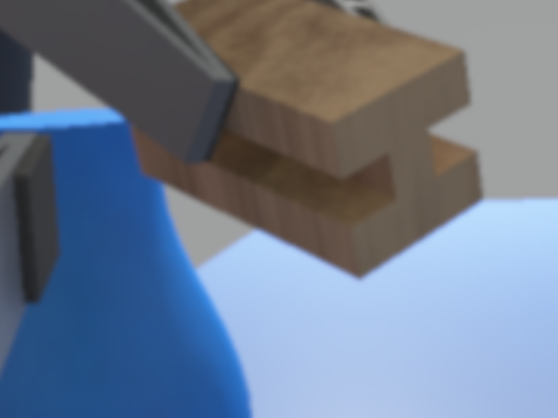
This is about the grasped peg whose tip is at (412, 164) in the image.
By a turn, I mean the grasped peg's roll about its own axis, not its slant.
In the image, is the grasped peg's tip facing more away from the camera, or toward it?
Toward
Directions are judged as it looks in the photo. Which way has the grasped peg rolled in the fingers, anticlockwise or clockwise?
Anticlockwise
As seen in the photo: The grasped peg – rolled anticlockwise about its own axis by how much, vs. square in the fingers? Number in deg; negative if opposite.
25
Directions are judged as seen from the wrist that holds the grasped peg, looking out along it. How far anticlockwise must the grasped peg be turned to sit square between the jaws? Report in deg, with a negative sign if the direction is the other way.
25
